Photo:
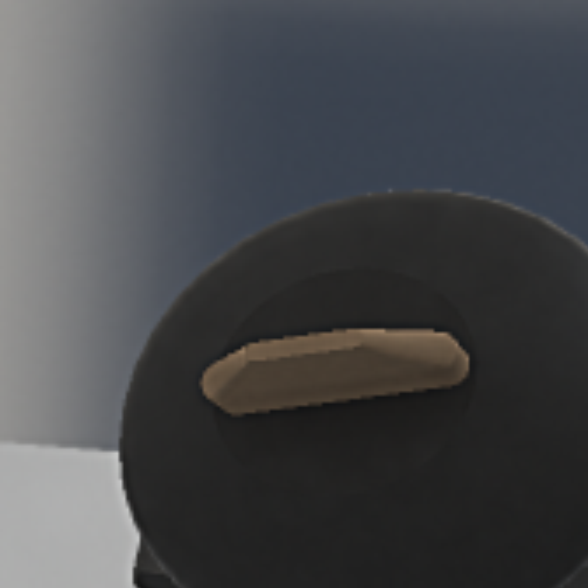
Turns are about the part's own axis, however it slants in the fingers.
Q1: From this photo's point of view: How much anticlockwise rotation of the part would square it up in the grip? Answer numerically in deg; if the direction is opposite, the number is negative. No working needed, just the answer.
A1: -14

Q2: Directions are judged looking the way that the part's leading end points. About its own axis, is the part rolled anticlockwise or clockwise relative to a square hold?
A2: clockwise

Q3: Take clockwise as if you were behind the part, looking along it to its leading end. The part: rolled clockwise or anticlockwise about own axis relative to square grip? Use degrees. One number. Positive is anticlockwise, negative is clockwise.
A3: -14

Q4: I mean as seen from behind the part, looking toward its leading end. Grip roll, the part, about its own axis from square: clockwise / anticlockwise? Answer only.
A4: clockwise
